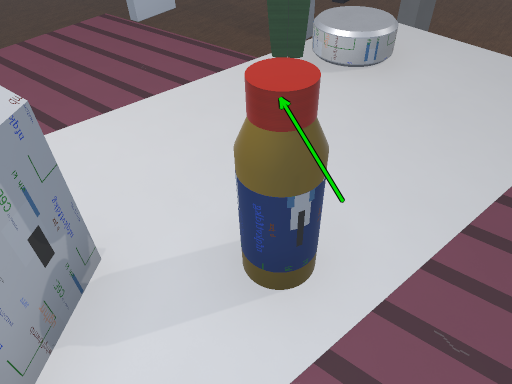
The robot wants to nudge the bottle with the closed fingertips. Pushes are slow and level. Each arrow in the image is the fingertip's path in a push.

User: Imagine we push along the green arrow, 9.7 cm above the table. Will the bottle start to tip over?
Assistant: Yes
